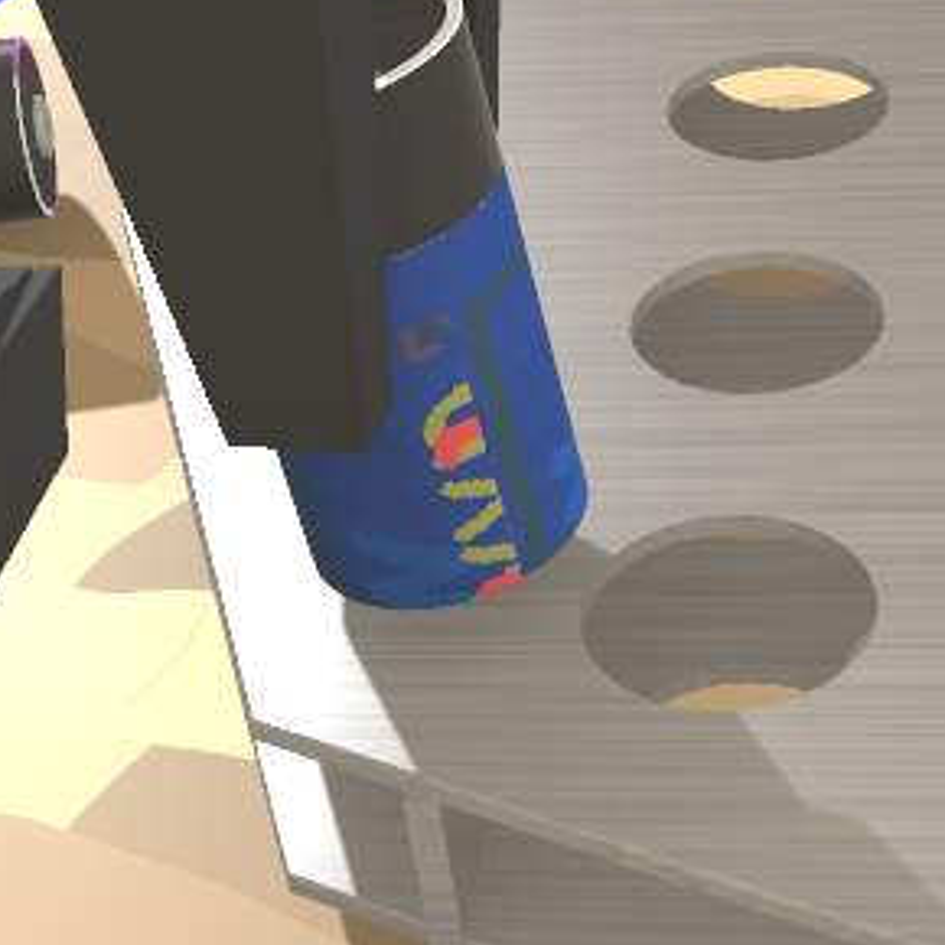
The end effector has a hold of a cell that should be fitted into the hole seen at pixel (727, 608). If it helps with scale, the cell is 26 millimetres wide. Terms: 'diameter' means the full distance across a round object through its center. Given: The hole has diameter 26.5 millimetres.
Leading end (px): (450, 520)
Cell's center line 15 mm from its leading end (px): (410, 387)
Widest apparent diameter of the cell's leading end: 284 px
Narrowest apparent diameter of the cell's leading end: 164 px
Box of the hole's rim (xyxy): [579, 515, 876, 710]
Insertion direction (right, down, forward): [0.09, 0.83, 0.55]
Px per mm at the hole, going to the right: 11.3
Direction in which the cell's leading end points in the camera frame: [0.20, 0.83, 0.53]
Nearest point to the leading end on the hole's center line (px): (724, 573)
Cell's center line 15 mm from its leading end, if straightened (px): (428, 387)

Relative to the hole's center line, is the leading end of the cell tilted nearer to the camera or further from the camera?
Nearer

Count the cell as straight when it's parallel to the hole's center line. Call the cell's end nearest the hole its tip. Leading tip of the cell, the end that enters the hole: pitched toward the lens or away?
Toward the lens

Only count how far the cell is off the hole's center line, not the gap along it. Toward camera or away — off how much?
12.4 mm away from the camera.

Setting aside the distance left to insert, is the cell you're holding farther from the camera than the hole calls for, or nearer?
Farther
